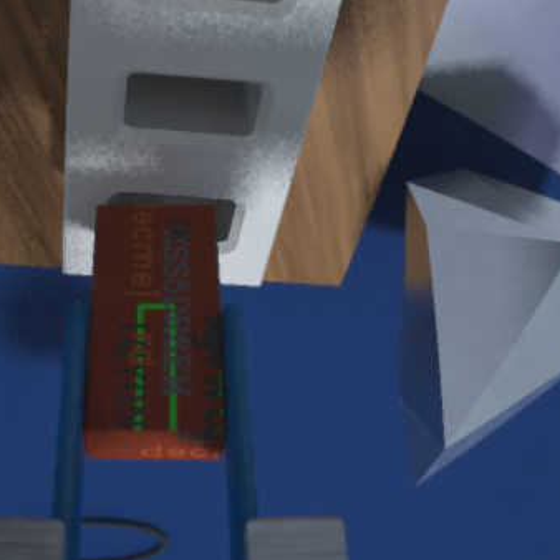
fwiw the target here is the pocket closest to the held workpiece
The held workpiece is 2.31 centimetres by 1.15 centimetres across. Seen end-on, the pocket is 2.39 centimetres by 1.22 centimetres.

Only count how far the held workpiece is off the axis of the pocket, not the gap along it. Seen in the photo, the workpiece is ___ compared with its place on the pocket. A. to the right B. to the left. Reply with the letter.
B
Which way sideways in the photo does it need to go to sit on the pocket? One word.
right
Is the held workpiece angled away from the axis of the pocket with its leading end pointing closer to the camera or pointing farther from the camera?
closer
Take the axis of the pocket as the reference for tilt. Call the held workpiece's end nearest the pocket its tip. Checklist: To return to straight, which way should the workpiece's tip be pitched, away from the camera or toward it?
The tip should be pitched 5° away from the camera.
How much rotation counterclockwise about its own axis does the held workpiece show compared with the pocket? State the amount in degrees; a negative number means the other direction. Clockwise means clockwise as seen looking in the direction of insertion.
6
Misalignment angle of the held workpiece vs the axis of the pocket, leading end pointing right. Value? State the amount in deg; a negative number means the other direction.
0
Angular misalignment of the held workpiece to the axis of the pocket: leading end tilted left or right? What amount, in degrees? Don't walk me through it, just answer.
0°
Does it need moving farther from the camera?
Yes.
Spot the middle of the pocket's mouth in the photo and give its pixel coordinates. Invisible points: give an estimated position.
[174, 224]
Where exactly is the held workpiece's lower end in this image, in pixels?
[156, 222]
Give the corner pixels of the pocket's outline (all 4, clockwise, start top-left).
[116, 197], [238, 206], [227, 248], [112, 241]
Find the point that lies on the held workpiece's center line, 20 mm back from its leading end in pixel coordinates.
[155, 307]
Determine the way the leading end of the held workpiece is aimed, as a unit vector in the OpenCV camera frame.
[0.01, -0.81, 0.58]
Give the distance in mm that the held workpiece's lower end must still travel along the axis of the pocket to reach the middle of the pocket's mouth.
2 mm
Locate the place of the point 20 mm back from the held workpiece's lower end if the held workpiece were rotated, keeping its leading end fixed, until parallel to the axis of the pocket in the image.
[156, 301]
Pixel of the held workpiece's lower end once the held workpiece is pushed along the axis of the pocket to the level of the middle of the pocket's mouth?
[156, 216]
